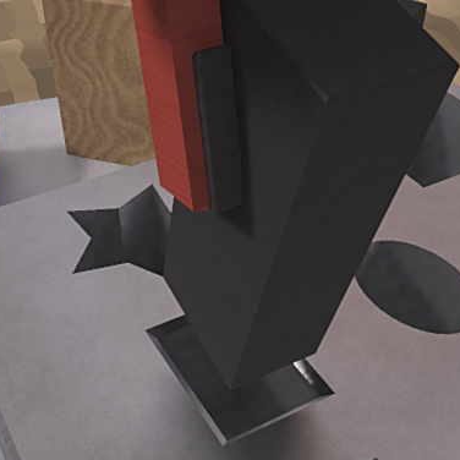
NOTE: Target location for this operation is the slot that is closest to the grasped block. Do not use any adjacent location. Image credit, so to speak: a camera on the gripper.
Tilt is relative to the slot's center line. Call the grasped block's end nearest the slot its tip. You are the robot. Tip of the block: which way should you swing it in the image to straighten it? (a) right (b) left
a

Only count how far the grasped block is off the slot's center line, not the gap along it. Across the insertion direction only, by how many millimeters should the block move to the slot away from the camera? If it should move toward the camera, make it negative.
-1.0 mm

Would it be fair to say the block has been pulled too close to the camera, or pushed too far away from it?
pushed

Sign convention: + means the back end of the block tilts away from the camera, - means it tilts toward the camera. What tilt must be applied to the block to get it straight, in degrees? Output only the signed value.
+11.5

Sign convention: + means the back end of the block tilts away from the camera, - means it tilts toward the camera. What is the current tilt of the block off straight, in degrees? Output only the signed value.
-11.5

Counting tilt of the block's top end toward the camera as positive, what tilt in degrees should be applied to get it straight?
-11.5°
